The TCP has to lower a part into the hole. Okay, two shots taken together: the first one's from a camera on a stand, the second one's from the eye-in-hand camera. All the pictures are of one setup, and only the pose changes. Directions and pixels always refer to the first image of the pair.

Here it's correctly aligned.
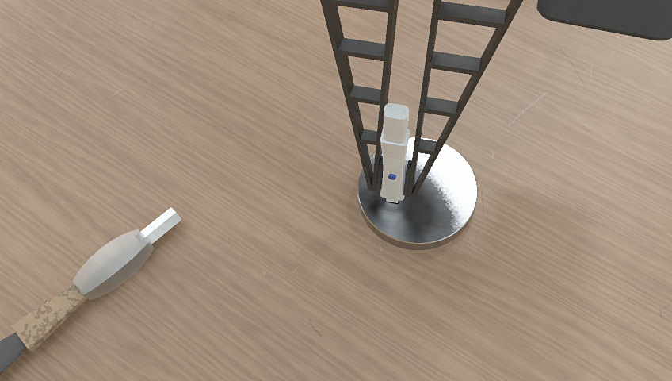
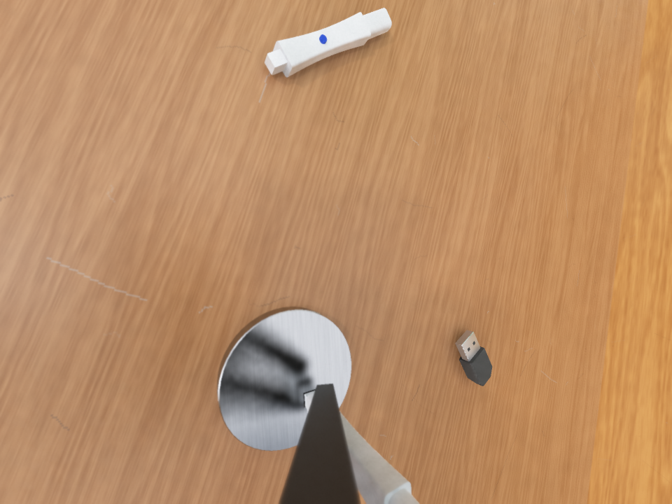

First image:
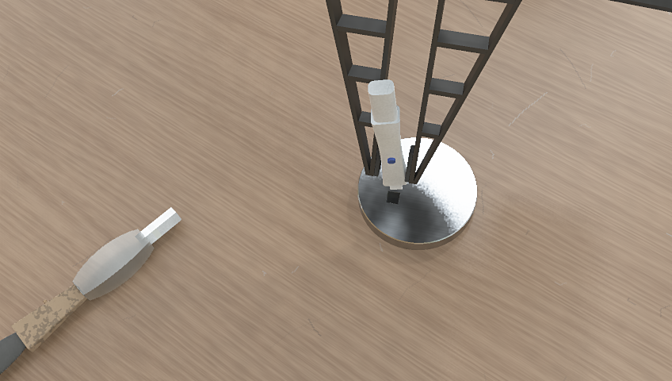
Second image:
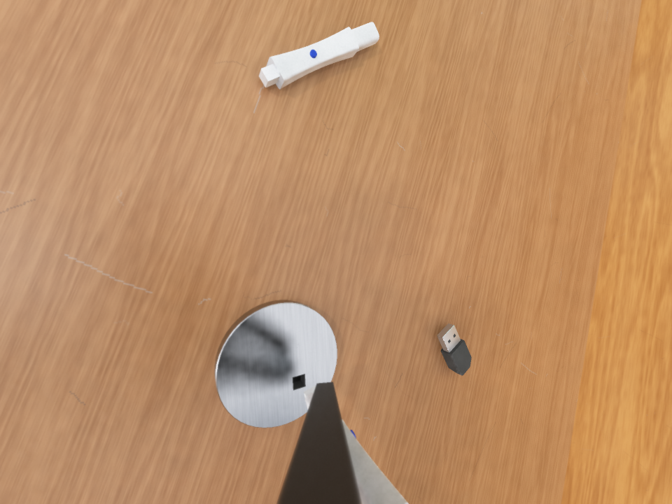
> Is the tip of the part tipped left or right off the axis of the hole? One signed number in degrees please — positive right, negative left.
6
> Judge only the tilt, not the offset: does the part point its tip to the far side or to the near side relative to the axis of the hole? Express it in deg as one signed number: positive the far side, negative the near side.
-1
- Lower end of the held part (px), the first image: [396, 184]
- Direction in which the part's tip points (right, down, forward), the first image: [0.15, 0.47, 0.87]

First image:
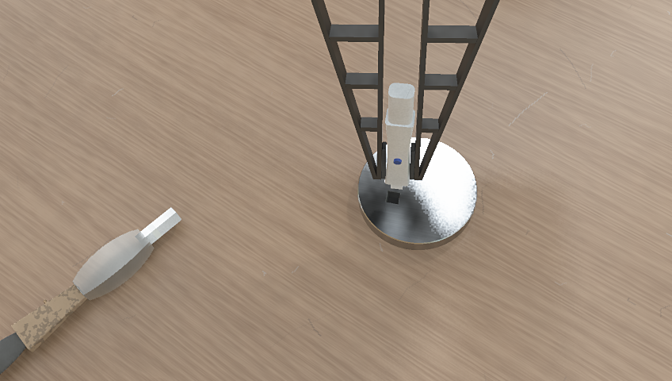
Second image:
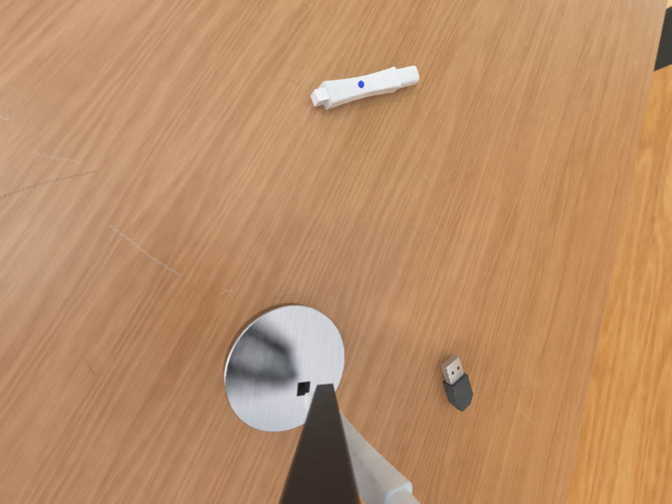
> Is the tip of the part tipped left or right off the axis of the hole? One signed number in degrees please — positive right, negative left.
0
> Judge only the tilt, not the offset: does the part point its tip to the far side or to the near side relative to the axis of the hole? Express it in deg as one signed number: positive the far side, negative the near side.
0
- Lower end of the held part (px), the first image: [397, 183]
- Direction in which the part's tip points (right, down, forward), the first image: [0.06, 0.45, 0.89]

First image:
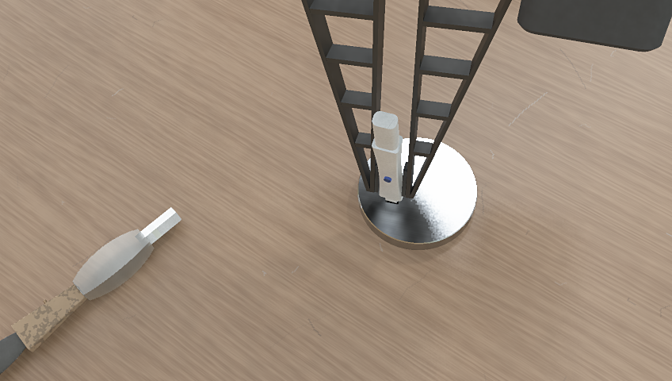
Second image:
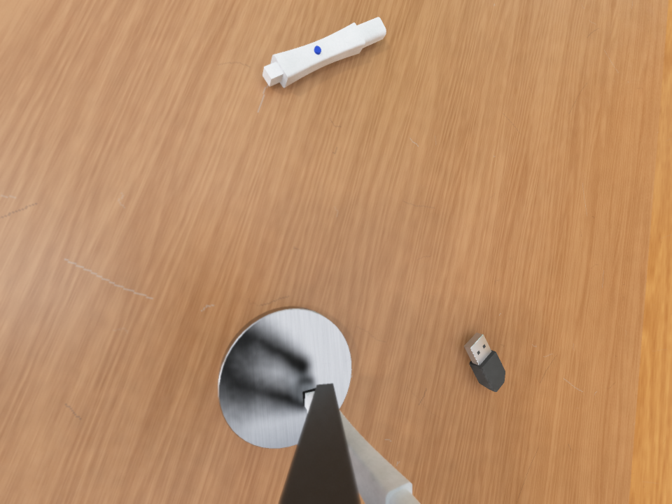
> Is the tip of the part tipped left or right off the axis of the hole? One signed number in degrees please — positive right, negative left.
3
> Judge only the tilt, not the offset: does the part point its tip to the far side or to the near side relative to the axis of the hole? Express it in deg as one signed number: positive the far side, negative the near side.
3
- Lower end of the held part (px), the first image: [392, 196]
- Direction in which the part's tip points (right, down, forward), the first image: [0.12, 0.40, 0.91]

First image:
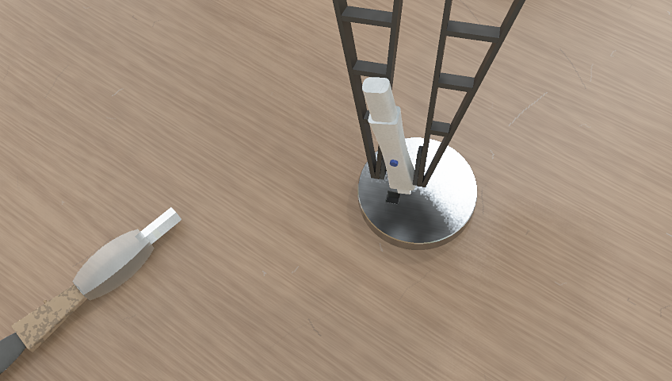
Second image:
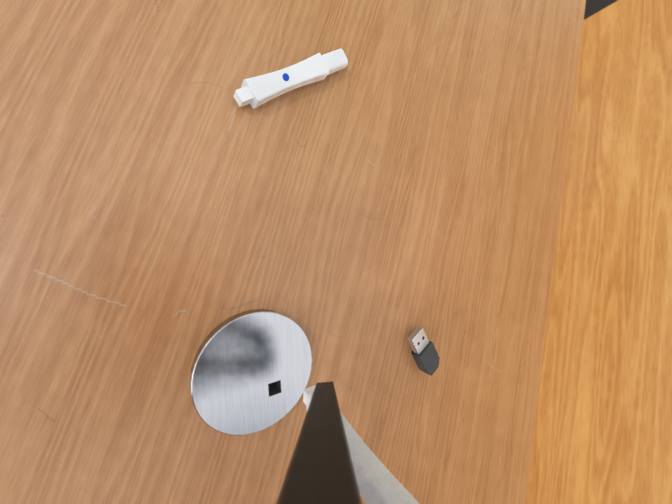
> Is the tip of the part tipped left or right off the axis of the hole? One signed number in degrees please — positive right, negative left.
10
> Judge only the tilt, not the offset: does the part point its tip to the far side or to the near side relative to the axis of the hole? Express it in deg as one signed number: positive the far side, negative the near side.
-2
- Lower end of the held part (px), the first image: [405, 188]
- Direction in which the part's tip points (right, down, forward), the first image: [0.23, 0.48, 0.85]
